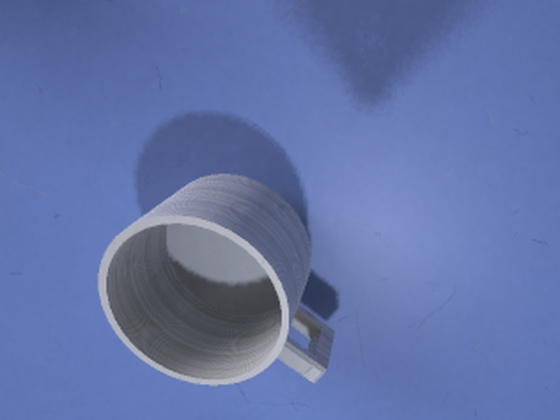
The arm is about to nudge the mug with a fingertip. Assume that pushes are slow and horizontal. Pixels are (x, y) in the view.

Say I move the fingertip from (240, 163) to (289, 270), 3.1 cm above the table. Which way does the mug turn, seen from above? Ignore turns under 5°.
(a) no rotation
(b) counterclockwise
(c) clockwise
c
